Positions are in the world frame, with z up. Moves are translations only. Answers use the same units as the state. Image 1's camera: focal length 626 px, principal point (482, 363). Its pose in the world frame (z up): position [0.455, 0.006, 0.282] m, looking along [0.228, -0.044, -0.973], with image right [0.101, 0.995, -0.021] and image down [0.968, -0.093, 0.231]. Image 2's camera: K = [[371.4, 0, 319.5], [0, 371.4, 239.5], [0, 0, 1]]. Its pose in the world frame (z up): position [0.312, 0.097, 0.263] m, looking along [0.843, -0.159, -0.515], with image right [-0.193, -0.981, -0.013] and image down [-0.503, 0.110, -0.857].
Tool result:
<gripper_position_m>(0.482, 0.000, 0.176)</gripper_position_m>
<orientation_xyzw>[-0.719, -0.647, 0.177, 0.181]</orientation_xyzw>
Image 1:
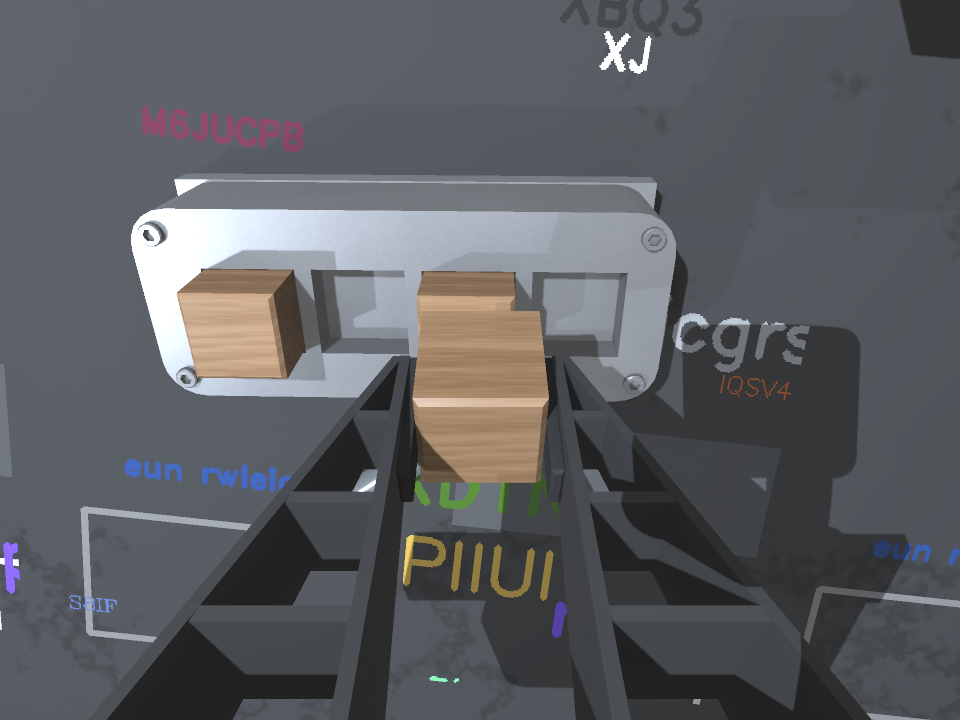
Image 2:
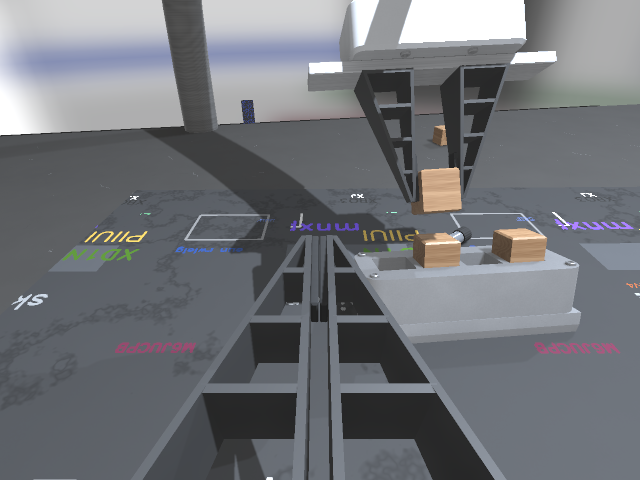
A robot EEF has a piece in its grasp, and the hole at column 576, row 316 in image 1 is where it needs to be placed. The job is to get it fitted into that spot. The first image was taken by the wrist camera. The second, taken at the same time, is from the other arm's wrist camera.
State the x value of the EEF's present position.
0.482
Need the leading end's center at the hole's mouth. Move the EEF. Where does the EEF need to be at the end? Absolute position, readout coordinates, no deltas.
(0.482, 0.021, 0.145)
